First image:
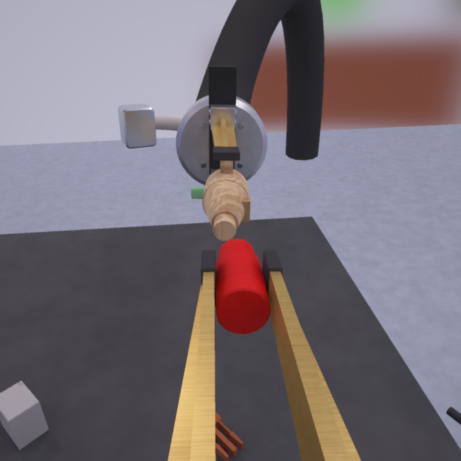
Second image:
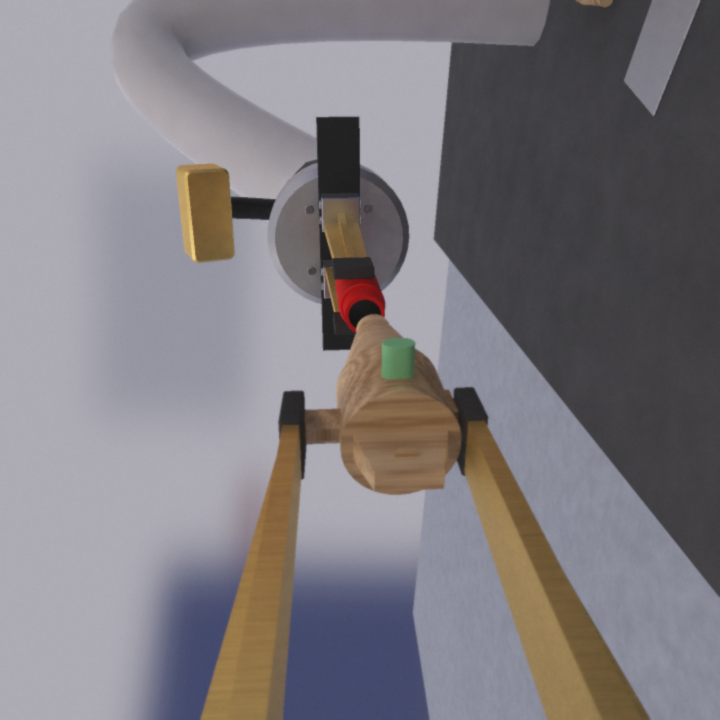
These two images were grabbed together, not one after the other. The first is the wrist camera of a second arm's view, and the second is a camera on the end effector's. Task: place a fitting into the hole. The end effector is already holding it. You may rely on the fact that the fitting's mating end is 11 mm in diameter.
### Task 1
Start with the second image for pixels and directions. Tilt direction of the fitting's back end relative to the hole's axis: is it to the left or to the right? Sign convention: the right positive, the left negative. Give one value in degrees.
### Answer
-1
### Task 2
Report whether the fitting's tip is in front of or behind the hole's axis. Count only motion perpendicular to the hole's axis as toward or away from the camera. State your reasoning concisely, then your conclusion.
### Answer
The second image: leading end at [373, 329], hole at [364, 315]
The first image: leading end at [224, 230], hole at [236, 254]
Let g be the gap along the axis, d the offset away from the second image's camera, and s the offset to the right in the second image
s ≈ 1.4 mm
In the second image it looks 5.2 mm out along the axis: 0.34 g + 0.94 d - 0.01 s = 5.2
In the first image it looks 12.1 mm out along the axis: 0.45 g - 0.34 d - 0.82 s = 12.1
Solving: g = 26.4 mm, d = -4.0 mm
Final answer: in front
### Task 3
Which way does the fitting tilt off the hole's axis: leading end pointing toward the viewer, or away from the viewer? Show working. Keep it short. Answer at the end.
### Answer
Leading end at [373, 329]
50 mm back along its center line: [392, 407]
If it were straight, that would be at [393, 399]
The difference has a component of 7.5 px away from the viewer
At about 3.55 px/mm, that's 7.5 / 3.55 = 2.1 mm
Its back end leans asin(2.1 / 50) = 2° that way, so its leading end points toward the viewer
Final answer: toward
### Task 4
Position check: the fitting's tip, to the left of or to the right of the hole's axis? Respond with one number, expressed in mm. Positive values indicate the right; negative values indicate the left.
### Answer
1.4
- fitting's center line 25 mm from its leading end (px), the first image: [225, 212]
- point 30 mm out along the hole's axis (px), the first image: [233, 227]
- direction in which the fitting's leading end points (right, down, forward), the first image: [0.00, 0.40, -0.92]
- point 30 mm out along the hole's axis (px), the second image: [373, 345]
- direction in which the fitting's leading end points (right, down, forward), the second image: [-0.07, -0.44, 0.90]
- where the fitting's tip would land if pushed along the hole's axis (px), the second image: [365, 304]
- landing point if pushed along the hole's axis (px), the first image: [226, 255]
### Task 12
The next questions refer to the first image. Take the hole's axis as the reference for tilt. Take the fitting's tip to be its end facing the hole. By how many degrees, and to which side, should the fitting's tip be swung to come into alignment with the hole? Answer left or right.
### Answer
3 degrees, right
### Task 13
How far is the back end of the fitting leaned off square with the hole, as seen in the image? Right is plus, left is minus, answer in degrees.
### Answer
3°
